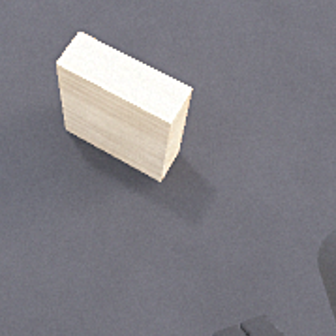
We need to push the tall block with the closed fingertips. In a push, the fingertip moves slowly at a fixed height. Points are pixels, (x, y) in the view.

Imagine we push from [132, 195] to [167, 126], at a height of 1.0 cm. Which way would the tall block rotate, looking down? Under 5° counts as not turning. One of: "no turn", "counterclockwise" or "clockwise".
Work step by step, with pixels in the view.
In the view, it goes mostly up.
The center of mass is at [122, 111]. Projected to the push's height, it's at [121, 132].
The push's line passes right of the center of mass.
Pushing up, right of the center of mass, turns it counterclockwise.
Answer: counterclockwise
